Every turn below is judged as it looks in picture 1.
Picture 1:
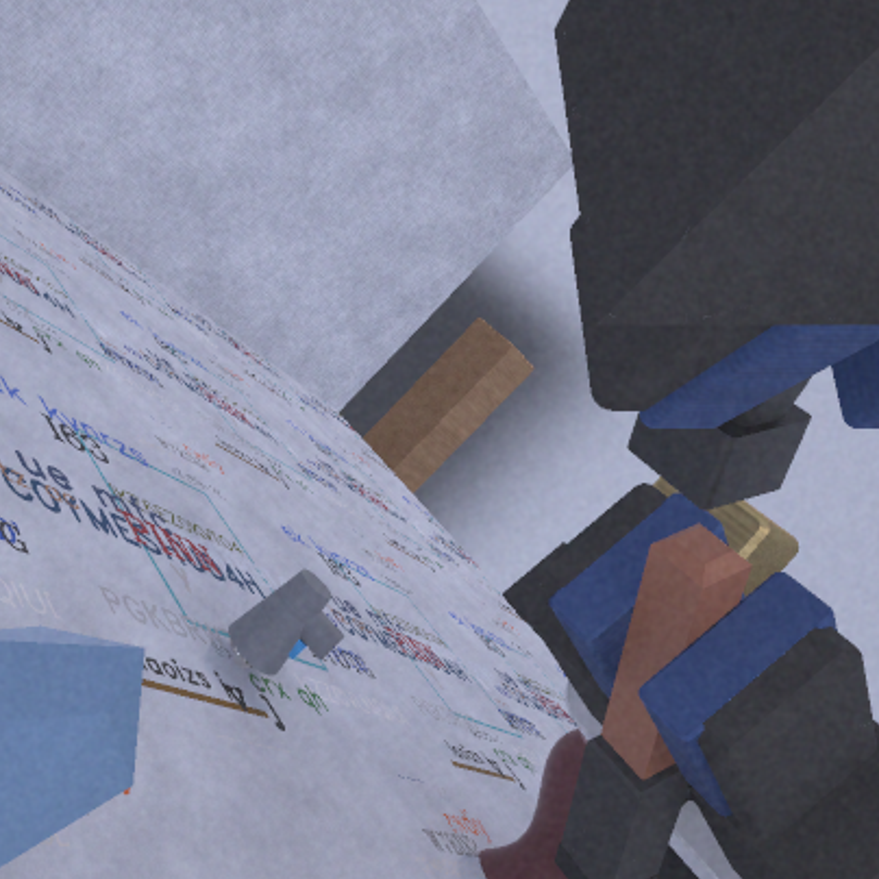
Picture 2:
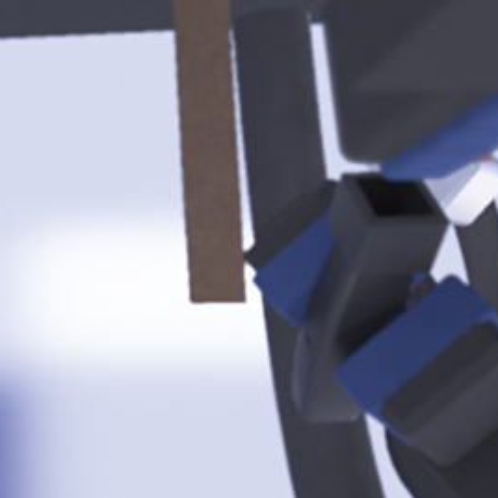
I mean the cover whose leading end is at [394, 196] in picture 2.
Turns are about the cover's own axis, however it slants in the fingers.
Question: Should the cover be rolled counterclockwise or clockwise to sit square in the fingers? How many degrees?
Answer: Clockwise, 23°
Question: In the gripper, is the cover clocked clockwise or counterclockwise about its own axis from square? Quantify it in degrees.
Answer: Counterclockwise, 23°
